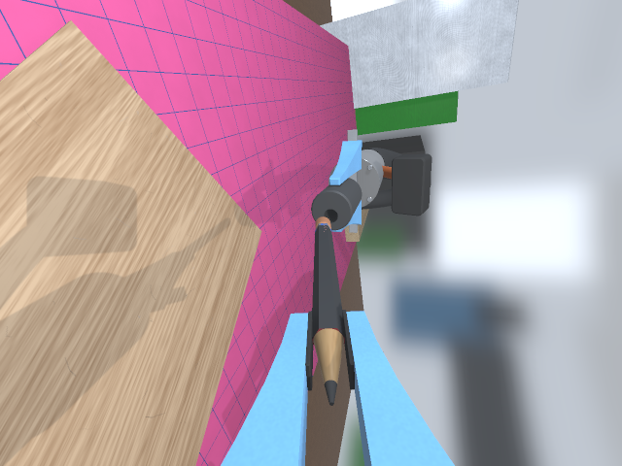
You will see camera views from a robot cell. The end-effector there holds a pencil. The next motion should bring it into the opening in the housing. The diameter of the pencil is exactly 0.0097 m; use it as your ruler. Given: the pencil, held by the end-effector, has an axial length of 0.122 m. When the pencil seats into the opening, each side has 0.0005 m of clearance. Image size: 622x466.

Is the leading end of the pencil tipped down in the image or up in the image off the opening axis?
Down
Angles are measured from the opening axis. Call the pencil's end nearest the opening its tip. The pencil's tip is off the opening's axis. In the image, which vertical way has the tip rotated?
Down
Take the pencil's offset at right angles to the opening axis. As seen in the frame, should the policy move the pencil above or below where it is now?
Below
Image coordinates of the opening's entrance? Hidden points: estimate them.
(330,215)
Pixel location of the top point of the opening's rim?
(331,209)
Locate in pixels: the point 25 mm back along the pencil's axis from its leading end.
(323,237)
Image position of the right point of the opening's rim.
(337,216)
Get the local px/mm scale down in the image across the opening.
1.3
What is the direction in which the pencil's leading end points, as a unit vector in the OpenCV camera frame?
[0.03, -0.34, 0.94]
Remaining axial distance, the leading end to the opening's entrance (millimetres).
30 mm
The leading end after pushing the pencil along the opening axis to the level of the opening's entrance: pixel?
(333,210)
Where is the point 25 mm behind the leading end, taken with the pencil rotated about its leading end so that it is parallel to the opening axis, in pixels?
(311,238)
